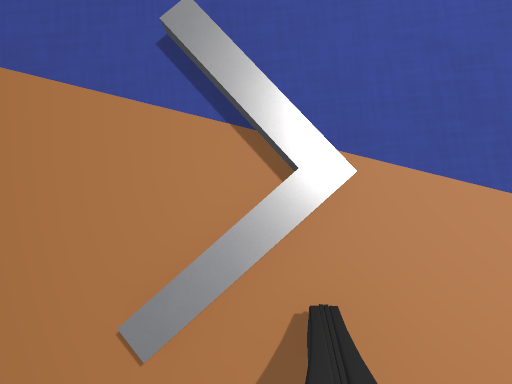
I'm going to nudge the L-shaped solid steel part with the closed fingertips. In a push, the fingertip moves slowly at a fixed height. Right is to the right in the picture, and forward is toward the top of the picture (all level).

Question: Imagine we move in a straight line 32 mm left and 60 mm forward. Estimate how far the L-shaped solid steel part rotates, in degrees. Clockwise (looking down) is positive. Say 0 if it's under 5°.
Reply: 0
